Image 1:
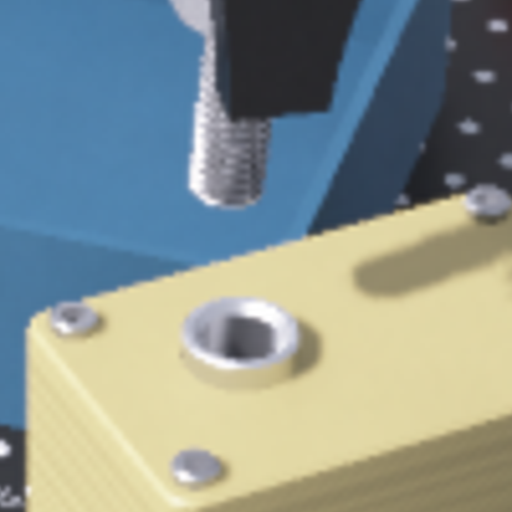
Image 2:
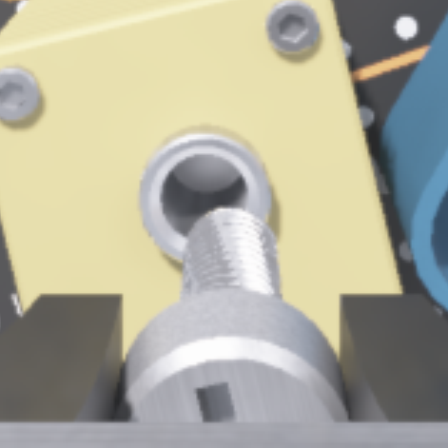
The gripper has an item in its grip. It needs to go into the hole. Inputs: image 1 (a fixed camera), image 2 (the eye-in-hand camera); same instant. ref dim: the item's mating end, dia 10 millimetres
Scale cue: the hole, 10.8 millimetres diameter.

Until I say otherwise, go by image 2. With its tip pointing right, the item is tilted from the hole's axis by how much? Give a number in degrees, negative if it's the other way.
0

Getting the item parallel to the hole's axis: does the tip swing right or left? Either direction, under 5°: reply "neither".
neither
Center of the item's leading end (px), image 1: (226, 188)
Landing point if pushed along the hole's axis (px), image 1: (221, 317)
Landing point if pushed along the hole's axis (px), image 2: (230, 185)
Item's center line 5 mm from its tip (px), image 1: (230, 155)

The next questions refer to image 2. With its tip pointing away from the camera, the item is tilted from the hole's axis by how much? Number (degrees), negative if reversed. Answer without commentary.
-4

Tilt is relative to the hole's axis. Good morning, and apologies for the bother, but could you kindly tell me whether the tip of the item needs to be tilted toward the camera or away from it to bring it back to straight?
Away
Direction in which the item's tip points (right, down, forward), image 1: [-0.12, 0.70, 0.71]
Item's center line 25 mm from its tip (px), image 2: (231, 387)
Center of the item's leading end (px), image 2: (230, 251)
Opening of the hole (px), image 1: (241, 330)

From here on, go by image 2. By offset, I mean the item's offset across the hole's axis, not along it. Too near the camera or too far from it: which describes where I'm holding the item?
Too near the camera.

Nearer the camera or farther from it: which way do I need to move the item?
Farther from it.
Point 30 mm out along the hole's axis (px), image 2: (197, 310)
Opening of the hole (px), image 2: (204, 201)
